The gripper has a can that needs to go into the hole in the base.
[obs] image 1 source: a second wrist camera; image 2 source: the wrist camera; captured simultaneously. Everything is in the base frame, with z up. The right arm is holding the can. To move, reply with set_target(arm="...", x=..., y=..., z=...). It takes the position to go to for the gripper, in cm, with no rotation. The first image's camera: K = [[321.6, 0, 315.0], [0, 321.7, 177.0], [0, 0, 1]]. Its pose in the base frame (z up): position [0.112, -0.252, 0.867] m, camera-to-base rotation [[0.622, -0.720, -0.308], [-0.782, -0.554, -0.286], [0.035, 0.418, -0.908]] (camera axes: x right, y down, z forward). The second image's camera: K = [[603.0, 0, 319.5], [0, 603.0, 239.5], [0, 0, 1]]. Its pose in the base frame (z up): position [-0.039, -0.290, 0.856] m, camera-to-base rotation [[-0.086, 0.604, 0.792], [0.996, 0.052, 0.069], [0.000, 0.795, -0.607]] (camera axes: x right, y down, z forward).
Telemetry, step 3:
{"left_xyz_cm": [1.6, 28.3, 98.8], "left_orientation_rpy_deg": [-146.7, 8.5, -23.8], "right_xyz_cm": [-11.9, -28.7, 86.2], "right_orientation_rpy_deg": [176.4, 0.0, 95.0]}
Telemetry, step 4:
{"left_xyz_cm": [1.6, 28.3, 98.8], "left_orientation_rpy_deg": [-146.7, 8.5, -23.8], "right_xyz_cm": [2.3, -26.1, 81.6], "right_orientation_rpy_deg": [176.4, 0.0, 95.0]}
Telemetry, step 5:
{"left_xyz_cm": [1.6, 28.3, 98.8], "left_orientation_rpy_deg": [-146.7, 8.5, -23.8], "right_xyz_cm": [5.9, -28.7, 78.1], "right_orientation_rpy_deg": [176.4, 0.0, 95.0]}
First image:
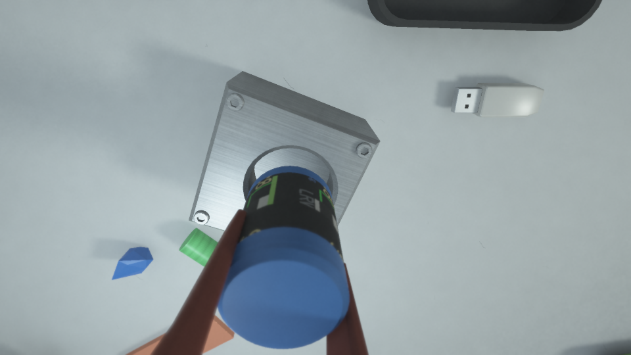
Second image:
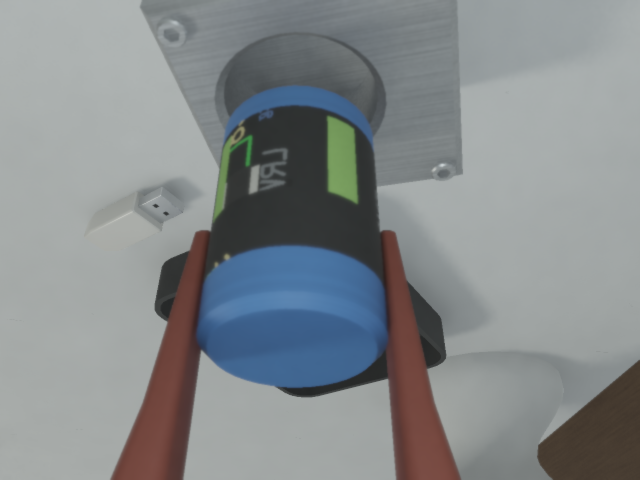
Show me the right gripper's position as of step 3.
[-11.9, -28.7, 86.2]
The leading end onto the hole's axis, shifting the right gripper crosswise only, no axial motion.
set_target(arm="right", x=5.9, y=-28.7, z=78.1)
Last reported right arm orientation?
[176.4, 0.0, 95.0]
